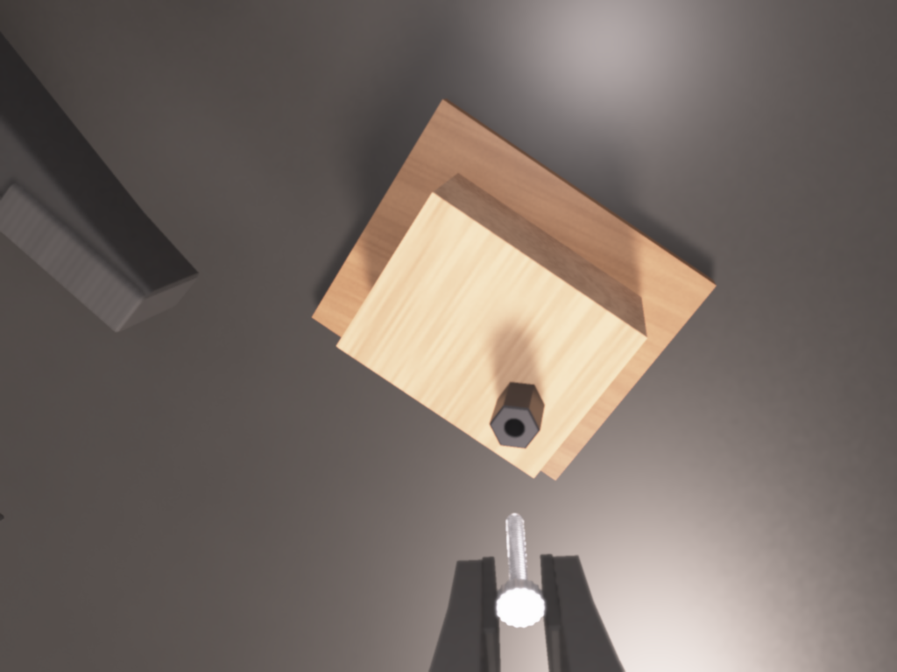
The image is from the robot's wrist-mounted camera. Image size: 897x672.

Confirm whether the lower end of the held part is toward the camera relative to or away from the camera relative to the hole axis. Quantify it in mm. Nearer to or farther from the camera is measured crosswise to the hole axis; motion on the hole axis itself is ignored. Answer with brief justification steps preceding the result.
Tip at (514, 520), hole at (514, 428)
Gap along the axis ≈ 28.2 mm
Pushed straight in, it lands at (529, 448)
Its miss has a component of 16.0 px away from the camera
Scale that way ≈ 4.31 px/mm
Offset = 16.0 / 4.31 = 3.7 mm
Final answer: away, 3.7 mm
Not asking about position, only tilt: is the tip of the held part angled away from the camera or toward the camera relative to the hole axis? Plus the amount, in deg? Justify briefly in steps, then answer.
Tip at (514, 520)
20 mm back along its center line: (519, 596)
If it were straight, that would be at (500, 589)
The difference has a component of 2.6 px away from the camera
At about 5.42 px/mm, that's 2.6 / 5.42 = 0.5 mm
Its rear end leans asin(0.5 / 20) = 1° that way, so its tip points toward the camera
Final answer: toward, 1°
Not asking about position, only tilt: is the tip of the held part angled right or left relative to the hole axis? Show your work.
Tip at (514, 520)
20 mm back along its center line: (519, 596)
If it were straight, that would be at (500, 589)
The difference has a component of 20.1 px right
At about 6.6 px/mm, that's 20.1 / 6.6 = 3.0 mm
Its rear end leans asin(3.0 / 20) = 9° that way, so its tip points left
Final answer: left
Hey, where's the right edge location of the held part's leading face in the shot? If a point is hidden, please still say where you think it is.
(523, 521)
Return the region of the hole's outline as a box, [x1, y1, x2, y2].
[504, 418, 524, 437]
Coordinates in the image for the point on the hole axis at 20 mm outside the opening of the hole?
(502, 474)
